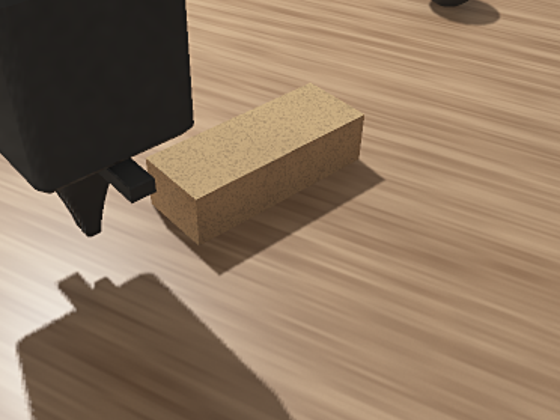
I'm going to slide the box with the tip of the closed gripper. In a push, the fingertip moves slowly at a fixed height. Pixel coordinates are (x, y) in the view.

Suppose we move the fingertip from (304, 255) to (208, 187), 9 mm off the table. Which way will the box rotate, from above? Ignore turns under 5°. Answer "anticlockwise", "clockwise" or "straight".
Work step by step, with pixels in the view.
In the view, it goes mostly left.
The center of mass is at (258, 158). Projected to the push's height, it's at (258, 163).
The push's line passes below the center of mass.
Pushing left, below the center of mass, turns it clockwise.
Answer: clockwise
